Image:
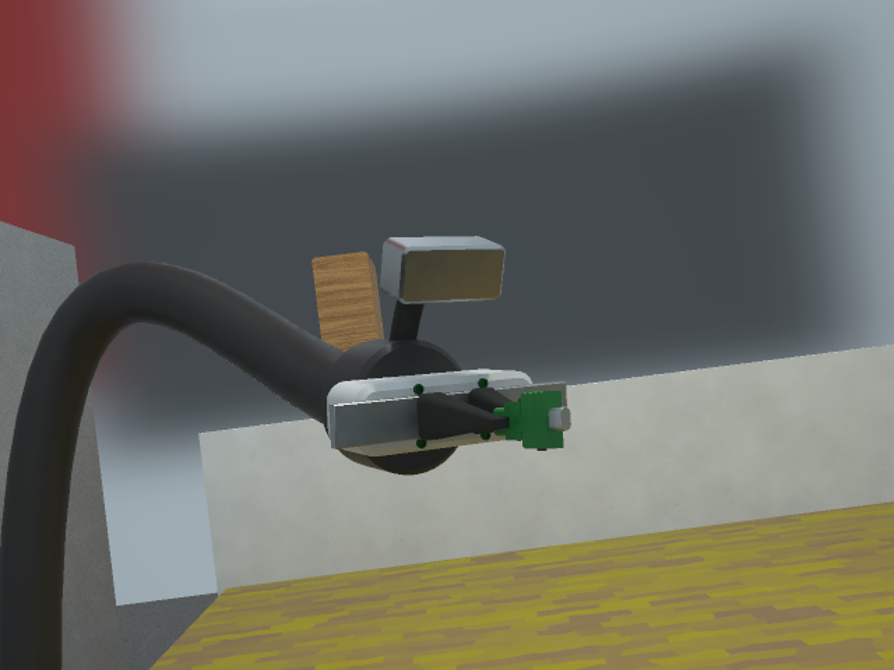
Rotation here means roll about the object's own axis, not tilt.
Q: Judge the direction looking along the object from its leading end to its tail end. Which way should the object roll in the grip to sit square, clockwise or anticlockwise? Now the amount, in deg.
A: 4° anticlockwise
